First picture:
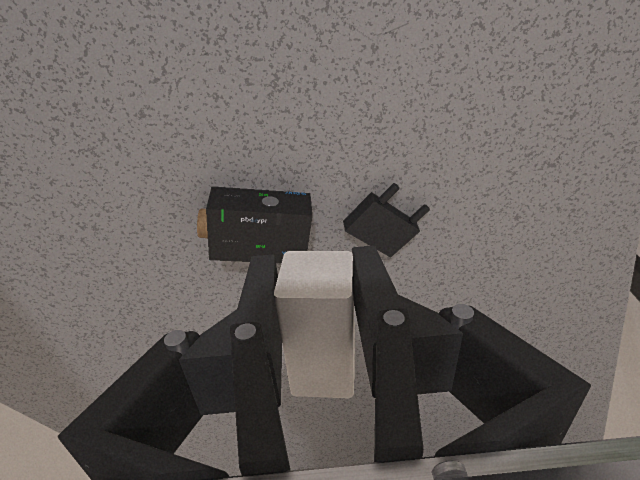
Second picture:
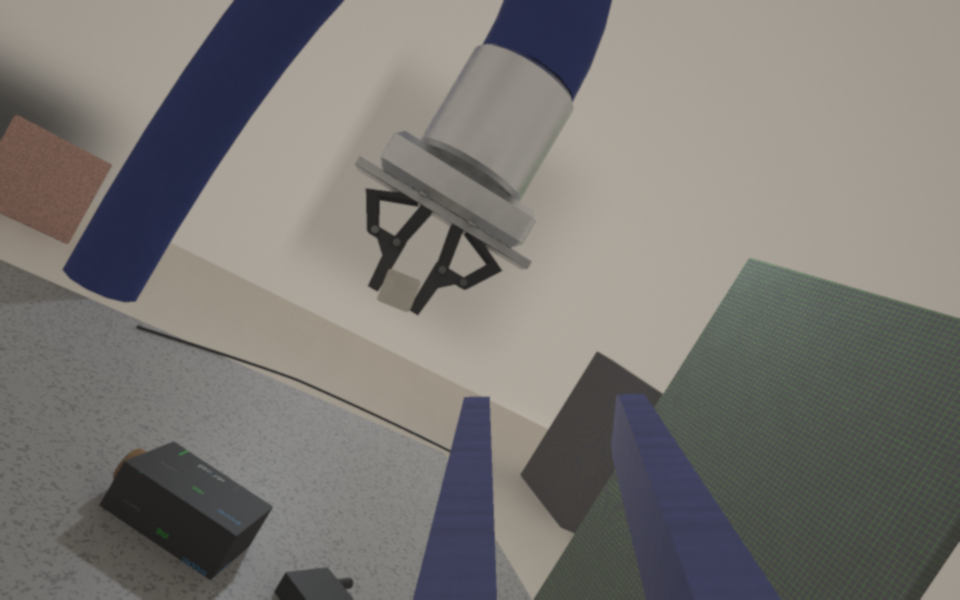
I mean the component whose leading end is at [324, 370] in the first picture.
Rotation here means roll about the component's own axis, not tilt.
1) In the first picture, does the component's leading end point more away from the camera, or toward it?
away
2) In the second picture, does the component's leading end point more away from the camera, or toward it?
toward
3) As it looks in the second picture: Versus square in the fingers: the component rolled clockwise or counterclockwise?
counterclockwise
